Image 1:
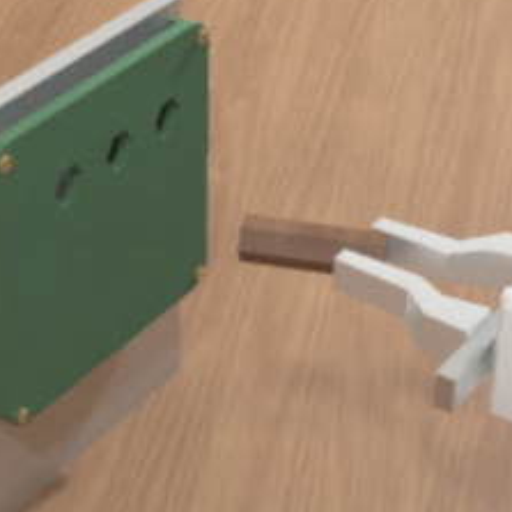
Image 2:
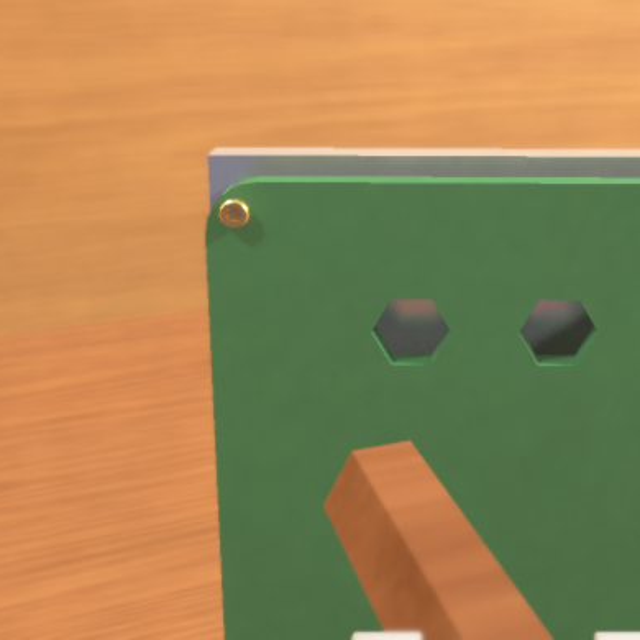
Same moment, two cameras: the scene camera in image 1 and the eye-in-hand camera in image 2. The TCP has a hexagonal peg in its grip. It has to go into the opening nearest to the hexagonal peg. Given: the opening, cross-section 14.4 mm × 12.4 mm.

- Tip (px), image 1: (242, 237)
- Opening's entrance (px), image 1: (69, 185)
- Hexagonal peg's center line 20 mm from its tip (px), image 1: (309, 247)
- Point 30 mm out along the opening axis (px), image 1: (149, 214)
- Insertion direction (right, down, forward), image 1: [-0.84, -0.36, 0.40]
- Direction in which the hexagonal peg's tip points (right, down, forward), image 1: [-0.98, -0.15, 0.12]
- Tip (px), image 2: (382, 493)
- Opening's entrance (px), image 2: (411, 332)
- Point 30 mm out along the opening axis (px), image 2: (401, 404)
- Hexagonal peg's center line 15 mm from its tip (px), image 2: (424, 564)
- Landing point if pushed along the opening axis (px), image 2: (409, 309)
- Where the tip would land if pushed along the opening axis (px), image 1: (68, 173)
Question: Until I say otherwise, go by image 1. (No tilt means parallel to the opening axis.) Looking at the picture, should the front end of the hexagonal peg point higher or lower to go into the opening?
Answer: higher
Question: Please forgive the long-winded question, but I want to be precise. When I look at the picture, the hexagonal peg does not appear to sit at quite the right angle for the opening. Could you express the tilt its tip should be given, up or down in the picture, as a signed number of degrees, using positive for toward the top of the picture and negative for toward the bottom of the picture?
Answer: +12°
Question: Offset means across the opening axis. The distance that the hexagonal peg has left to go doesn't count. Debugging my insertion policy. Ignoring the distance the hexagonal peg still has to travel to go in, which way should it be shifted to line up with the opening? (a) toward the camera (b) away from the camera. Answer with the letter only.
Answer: b
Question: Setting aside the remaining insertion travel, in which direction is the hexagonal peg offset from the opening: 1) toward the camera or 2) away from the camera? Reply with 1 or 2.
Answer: 1
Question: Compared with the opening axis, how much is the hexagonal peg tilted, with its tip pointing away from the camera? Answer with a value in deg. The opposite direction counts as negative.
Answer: -18
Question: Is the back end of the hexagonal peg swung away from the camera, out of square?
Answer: Yes
